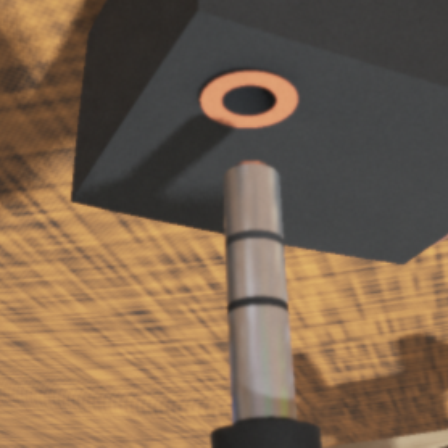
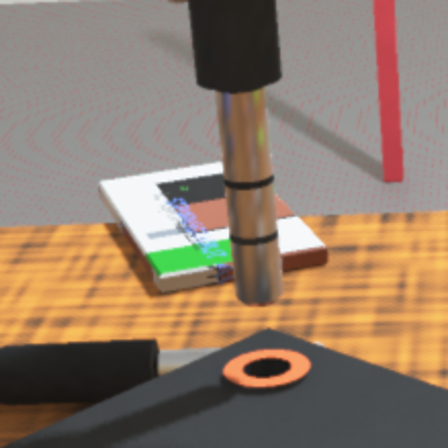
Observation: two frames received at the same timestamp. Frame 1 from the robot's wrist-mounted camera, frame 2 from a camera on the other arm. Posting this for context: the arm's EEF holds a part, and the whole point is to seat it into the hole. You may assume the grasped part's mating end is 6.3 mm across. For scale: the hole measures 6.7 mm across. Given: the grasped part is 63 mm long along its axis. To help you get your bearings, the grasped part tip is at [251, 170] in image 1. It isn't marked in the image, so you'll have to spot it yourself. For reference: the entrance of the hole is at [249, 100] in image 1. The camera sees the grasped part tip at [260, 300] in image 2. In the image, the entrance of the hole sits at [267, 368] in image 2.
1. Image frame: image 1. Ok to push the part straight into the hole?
Yes. It's lined up and straight, so slide it straight in.
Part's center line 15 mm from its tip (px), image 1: [256, 293]
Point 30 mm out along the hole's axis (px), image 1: [260, 340]
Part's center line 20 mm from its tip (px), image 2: [246, 155]
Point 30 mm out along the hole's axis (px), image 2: [247, 153]
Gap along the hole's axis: 9.8 mm
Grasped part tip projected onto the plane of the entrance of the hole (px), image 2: [266, 367]
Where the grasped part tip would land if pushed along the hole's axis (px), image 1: [248, 100]
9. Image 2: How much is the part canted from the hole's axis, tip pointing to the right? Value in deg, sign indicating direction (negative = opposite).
0
